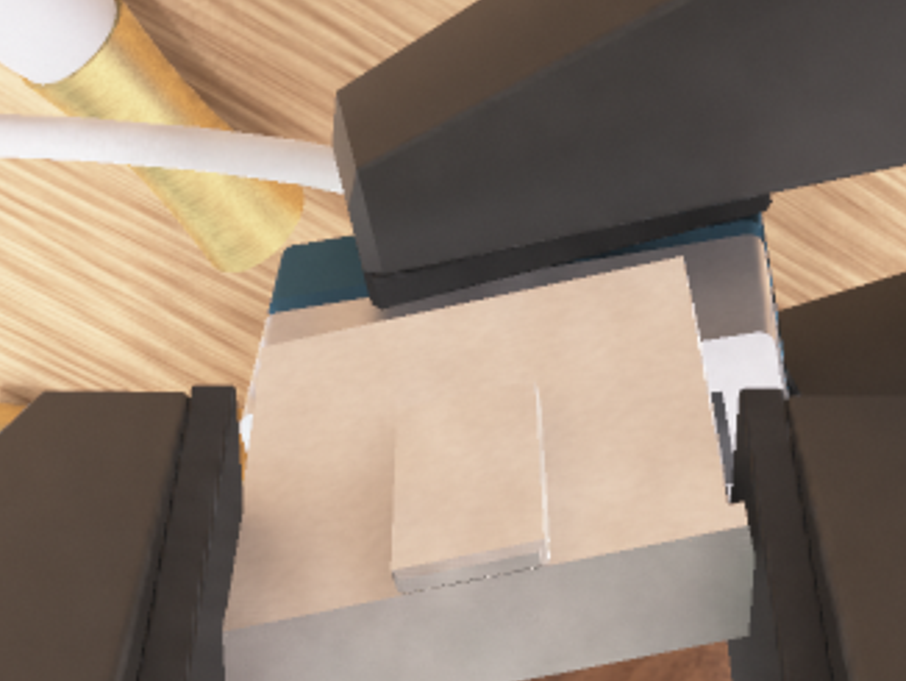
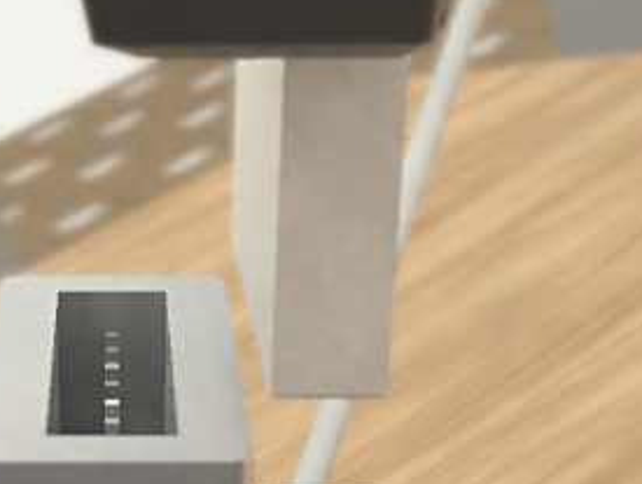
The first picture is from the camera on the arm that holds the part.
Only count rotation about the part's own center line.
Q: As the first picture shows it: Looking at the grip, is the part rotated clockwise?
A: no
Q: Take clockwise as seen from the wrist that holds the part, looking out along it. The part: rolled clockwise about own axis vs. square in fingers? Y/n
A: no
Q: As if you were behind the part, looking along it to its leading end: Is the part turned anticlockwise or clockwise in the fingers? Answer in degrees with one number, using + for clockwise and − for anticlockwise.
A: -14
